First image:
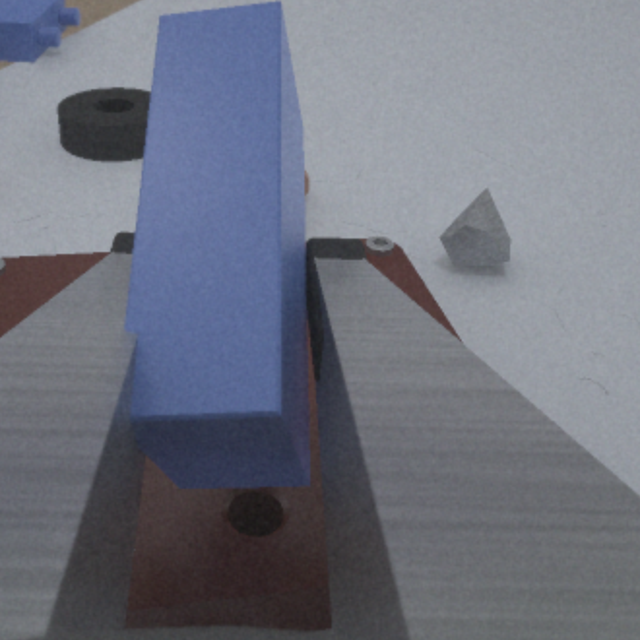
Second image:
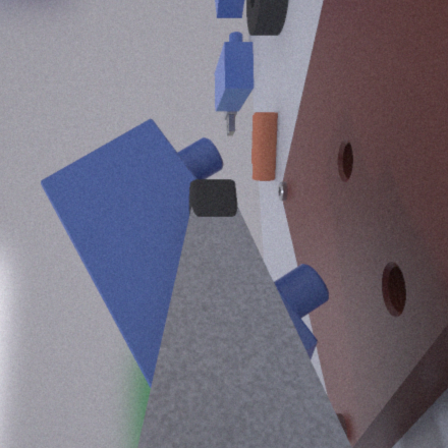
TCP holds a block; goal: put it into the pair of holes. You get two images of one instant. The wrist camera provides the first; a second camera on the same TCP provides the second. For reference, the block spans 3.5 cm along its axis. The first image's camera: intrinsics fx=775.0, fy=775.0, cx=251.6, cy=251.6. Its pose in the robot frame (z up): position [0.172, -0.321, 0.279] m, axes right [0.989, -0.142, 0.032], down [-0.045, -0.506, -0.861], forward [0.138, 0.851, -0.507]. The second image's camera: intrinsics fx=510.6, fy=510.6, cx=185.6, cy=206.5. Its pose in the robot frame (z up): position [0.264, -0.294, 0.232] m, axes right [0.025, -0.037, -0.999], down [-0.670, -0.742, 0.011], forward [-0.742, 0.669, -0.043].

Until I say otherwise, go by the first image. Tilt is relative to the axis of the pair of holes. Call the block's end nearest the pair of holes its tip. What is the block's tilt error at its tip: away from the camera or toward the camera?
The tip is off by 29.0° away from the camera.
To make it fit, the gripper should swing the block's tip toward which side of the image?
Left
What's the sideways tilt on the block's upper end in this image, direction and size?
Left, 10.7°
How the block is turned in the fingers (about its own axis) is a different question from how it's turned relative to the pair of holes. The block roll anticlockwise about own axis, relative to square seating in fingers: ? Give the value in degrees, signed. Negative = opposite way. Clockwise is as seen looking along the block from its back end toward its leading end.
-0.2
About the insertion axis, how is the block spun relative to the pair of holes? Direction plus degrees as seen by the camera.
CW 12.3°
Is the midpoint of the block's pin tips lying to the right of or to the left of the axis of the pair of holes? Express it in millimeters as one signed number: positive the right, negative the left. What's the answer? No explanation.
2.6
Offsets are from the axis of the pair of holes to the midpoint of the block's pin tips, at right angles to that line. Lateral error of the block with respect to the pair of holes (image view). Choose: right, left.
Right
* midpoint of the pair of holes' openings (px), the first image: (238, 425)
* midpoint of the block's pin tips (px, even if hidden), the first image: (259, 314)
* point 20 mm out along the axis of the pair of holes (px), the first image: (241, 326)
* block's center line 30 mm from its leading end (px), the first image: (217, 202)
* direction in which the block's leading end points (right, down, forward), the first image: [0.17, 0.51, 0.85]
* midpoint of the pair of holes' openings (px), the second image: (366, 217)
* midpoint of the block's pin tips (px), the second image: (261, 211)
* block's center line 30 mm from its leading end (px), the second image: (132, 291)
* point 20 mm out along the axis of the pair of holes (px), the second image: (269, 218)
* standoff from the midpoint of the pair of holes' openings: 22.0 mm
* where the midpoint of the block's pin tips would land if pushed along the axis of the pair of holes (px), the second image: (370, 210)
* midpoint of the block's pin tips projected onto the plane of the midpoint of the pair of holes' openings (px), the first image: (254, 425)
